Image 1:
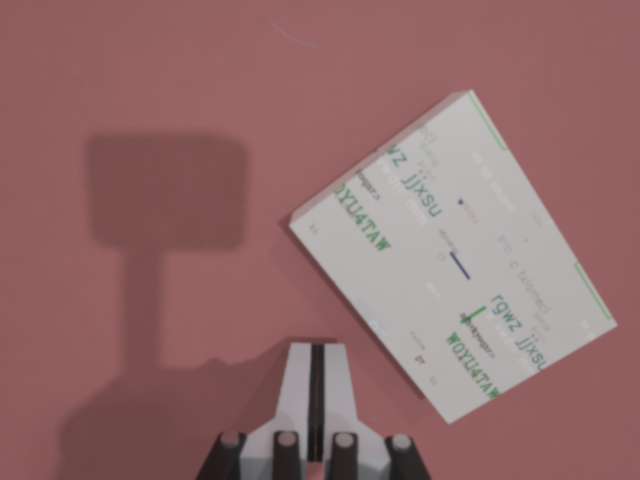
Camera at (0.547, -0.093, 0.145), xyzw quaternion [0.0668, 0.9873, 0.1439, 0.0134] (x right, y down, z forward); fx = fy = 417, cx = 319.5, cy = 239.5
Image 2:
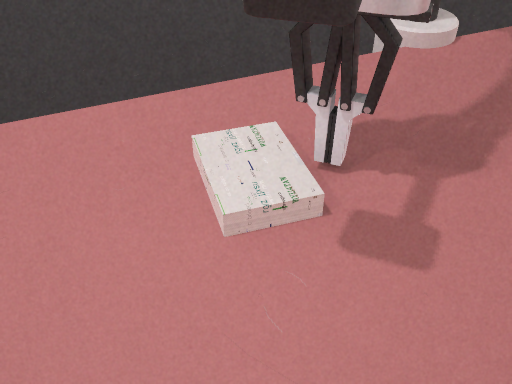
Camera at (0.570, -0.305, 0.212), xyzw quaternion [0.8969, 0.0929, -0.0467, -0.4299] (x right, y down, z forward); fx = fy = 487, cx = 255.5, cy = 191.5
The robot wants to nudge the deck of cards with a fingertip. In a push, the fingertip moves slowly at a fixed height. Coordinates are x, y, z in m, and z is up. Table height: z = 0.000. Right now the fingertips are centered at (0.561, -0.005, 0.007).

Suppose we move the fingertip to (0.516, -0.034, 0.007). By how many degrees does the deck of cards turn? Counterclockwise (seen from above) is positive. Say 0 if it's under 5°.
0

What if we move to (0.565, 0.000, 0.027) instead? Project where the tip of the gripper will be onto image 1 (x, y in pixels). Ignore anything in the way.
(308, 408)
